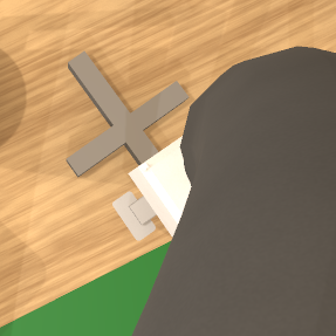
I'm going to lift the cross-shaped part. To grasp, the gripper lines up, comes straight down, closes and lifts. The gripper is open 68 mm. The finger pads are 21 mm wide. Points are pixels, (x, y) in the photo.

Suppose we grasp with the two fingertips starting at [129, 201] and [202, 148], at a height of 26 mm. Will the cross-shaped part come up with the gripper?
No
